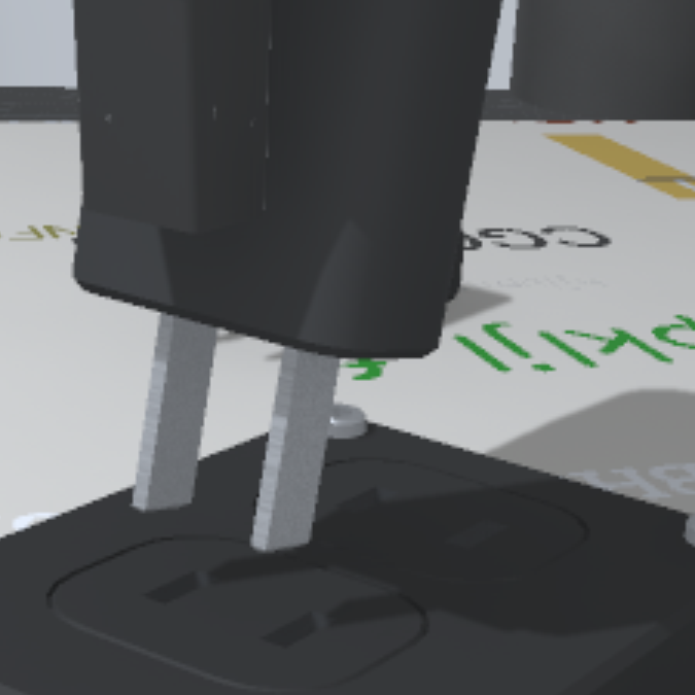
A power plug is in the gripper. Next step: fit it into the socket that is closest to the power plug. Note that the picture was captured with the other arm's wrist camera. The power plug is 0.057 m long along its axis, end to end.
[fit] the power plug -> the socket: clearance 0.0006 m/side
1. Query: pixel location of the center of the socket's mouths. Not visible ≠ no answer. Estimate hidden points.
x=238, y=607

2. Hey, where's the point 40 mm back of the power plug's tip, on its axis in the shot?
x=296, y=44

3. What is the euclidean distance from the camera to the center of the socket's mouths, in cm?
16.8 cm

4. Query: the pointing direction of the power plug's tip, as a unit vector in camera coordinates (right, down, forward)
[-0.18, 0.95, 0.25]

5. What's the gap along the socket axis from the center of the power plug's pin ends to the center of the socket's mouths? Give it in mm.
6.5 mm

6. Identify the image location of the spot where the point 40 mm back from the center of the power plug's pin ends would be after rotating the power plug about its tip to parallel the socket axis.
x=239, y=43

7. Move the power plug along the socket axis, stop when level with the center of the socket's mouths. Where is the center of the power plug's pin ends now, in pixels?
x=216, y=598

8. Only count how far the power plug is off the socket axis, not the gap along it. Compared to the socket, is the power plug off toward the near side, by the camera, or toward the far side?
Toward the far side, 1.8 mm.

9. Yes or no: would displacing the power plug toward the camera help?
Yes

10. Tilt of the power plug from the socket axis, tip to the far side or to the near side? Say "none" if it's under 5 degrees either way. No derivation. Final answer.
Near side

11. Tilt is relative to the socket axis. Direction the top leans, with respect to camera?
Away from the camera.

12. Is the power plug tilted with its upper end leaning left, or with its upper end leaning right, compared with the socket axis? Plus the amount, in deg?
Right, 6 degrees

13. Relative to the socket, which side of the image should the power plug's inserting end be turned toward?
Right

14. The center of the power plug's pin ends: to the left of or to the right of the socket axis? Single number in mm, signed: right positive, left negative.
-1.9

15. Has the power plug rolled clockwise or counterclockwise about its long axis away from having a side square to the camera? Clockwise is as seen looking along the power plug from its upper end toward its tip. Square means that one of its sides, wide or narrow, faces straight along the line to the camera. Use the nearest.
Clockwise

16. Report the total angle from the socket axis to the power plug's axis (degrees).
11 degrees
